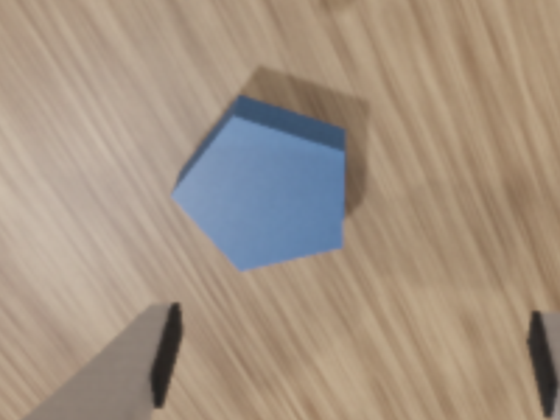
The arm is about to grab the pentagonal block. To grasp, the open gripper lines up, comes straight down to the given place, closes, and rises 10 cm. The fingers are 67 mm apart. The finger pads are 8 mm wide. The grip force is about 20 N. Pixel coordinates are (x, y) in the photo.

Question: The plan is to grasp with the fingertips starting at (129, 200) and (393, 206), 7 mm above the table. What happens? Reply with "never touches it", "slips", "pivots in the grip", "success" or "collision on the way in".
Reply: success
